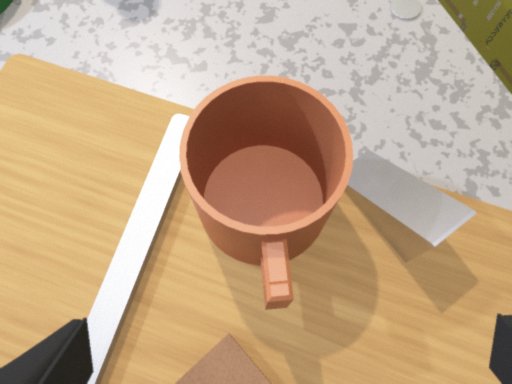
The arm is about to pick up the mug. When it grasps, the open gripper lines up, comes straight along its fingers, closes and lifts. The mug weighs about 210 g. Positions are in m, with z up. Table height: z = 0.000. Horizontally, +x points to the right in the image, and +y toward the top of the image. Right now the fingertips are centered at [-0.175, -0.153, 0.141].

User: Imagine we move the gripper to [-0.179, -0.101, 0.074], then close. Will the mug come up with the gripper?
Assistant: No.
